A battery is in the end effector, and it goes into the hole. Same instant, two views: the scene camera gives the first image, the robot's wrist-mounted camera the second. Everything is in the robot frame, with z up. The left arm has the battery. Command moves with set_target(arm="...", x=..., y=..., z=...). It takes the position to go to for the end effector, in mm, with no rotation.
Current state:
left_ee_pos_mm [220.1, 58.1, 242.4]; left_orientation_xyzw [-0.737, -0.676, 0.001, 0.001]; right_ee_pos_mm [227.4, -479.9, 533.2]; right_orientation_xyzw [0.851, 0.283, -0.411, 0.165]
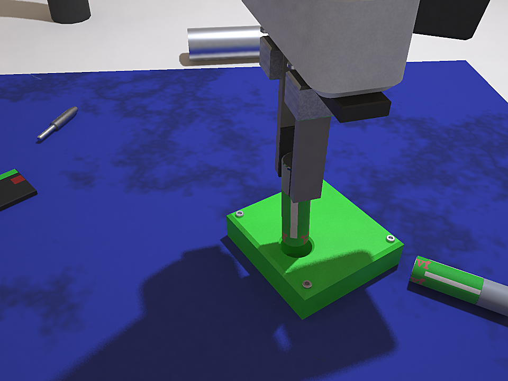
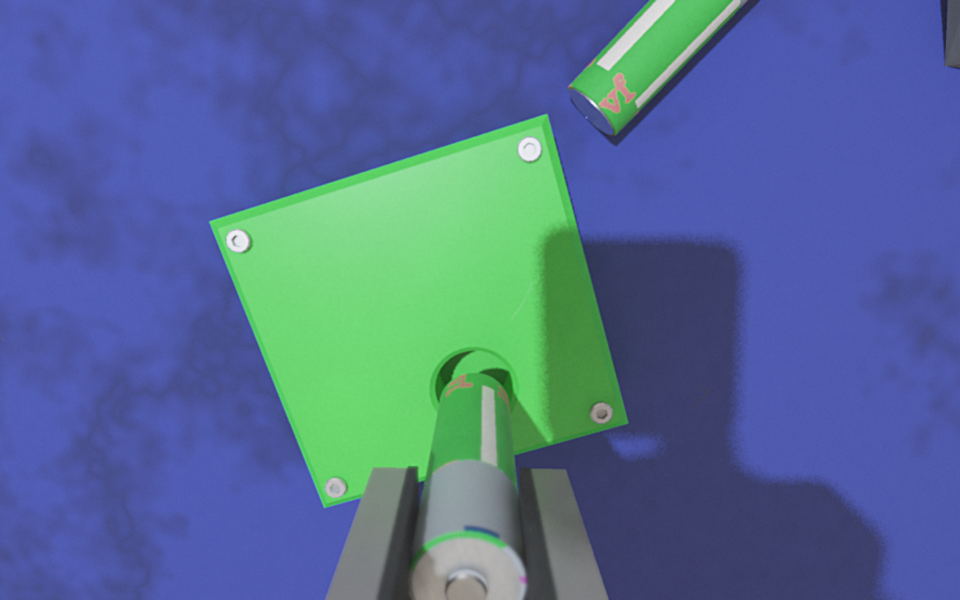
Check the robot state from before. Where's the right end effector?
[227.4, -479.9, 533.2]

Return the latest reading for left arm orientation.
[-0.737, -0.676, 0.001, 0.001]
